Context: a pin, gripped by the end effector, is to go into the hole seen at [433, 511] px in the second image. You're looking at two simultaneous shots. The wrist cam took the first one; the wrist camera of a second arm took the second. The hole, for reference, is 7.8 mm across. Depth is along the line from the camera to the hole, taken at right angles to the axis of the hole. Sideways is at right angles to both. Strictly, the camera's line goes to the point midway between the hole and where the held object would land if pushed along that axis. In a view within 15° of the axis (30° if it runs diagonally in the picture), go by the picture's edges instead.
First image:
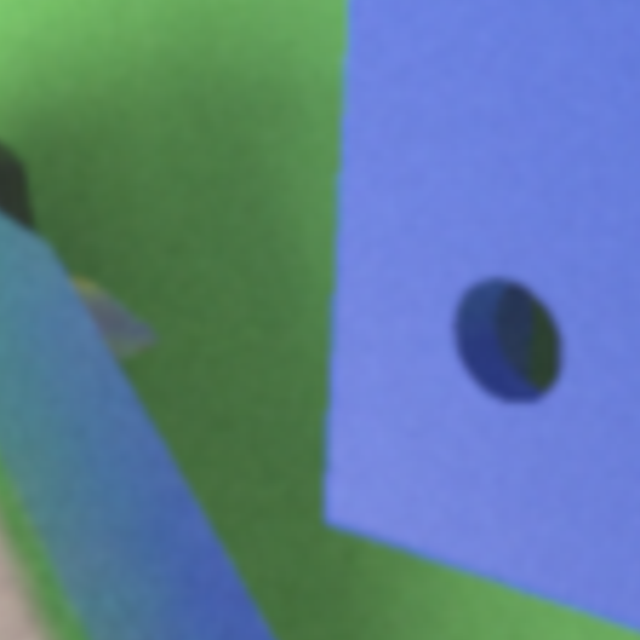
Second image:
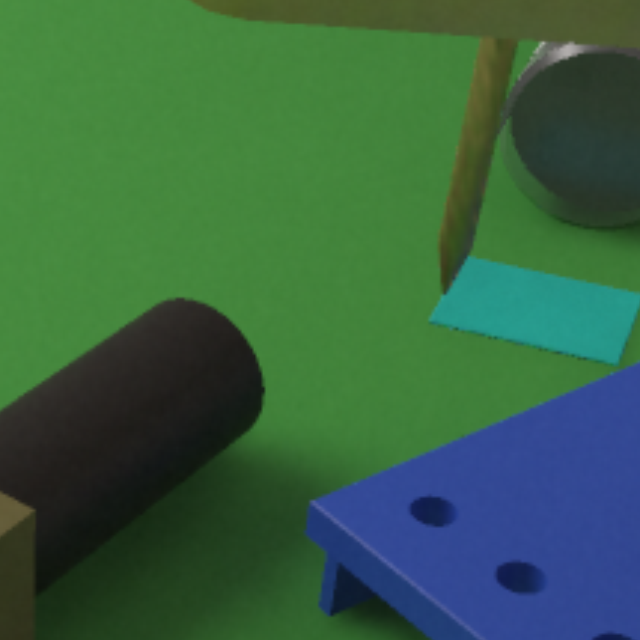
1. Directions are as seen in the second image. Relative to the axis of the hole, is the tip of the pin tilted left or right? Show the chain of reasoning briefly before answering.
Tip at (444, 293)
30 mm back along its center line: (486, 98)
If it were straight, that would be at (478, 107)
The difference has a component of 6.1 px right
At about 7.33 px/mm, that's 6.1 / 7.33 = 0.8 mm
Its back end leans asin(0.8 / 30) = 2° that way, so its tip points left
Answer: left
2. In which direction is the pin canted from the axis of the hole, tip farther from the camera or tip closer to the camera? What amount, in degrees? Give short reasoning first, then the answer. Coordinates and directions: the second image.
If it were straight, the pin would be seen about 60° from end-on
It's seen about 67° from end-on
Its back end leans 67 - 60 = 7° farther from the camera, so its tip points closer to the camera
Answer: closer, 7°
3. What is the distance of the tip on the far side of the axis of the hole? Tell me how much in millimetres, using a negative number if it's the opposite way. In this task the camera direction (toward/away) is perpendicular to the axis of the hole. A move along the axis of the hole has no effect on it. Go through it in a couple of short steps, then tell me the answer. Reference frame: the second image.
The second image: tip at (444, 293), hole at (433, 511)
The first image: tip at (152, 338), hole at (507, 340)
Let g be the gap along the axis, d the offset away from the second image's camera, and s the offset to the right in the second image
s ≈ -4.6 mm
In the second image it looks 32.6 mm out along the axis: 0.8 g + 0.61 d + 0.01 s = 32.6
In the first image it looks -3.4 mm across the axis (down is positive): -0.95 d - 0.32 s = -3.4
Solving: g = 36.9 mm, d = 5.1 mm
Answer: 5.1
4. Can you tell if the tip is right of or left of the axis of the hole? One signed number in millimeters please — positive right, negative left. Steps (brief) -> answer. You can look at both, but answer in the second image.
Tip at (444, 293), hole at (433, 511)
Gap along the axis ≈ 37.0 mm
Pushed straight in, it lands at (408, 487)
Its miss has a component of 28.8 px left
Scale that way ≈ 6.32 px/mm
Offset = 28.8 / 6.32 = 4.6 mm
Answer: -4.6
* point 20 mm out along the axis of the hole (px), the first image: (379, 362)
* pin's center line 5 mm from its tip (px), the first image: (106, 331)
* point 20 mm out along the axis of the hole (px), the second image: (453, 409)
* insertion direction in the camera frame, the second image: [0.01, 0.77, 0.64]
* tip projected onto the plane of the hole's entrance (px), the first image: (413, 301)
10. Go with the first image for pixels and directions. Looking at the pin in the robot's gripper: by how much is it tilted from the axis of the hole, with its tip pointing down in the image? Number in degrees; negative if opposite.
8
